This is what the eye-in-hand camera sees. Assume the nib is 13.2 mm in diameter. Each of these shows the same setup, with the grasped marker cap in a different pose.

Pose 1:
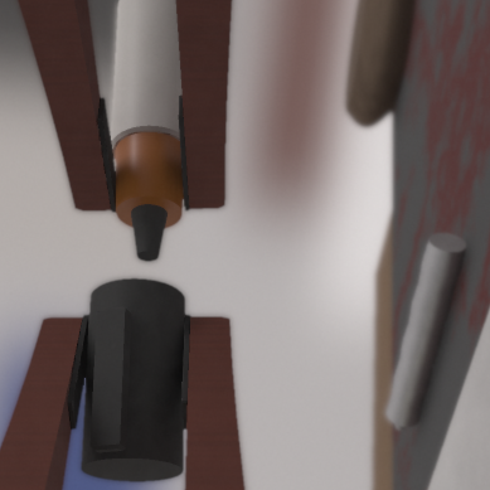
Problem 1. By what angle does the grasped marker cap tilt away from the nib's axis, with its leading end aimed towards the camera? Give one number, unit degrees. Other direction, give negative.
+2

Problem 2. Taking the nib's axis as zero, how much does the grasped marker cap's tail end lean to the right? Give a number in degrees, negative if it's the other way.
0

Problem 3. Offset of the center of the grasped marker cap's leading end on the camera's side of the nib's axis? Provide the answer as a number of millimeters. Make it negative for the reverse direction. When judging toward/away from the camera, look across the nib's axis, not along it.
+3.0

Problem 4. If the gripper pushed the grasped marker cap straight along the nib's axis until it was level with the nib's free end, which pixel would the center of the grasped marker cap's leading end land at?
[139, 247]

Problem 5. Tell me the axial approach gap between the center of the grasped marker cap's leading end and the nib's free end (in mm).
9.5 mm

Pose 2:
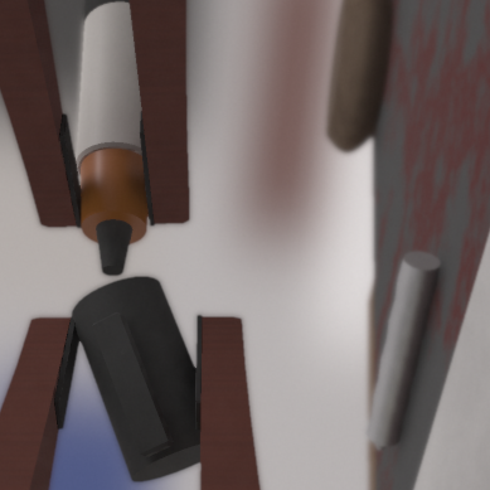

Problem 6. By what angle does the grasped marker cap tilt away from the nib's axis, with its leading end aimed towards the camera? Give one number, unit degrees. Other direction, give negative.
+5

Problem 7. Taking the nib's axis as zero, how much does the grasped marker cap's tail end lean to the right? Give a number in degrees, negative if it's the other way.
+21

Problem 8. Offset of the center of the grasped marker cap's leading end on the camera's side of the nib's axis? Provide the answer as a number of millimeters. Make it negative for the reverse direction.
+4.7

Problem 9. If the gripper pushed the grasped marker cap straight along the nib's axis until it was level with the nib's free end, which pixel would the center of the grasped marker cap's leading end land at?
[117, 257]

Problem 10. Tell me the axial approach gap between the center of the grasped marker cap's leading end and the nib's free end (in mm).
8.0 mm

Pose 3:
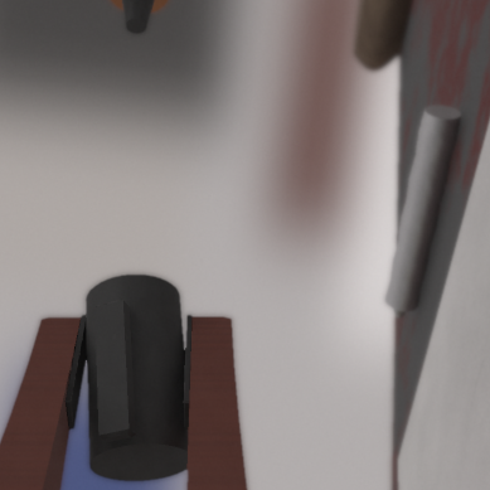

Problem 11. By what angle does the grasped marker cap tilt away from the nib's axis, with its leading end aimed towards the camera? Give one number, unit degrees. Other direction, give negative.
-3

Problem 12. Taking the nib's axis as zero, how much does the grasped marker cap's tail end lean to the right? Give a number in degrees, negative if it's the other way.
+5

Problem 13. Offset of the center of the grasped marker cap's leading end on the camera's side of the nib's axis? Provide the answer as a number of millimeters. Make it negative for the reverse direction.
-11.1

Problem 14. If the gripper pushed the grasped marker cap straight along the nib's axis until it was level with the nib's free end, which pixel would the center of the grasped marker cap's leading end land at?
[146, 69]

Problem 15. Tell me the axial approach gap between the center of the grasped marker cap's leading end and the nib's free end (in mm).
49.8 mm
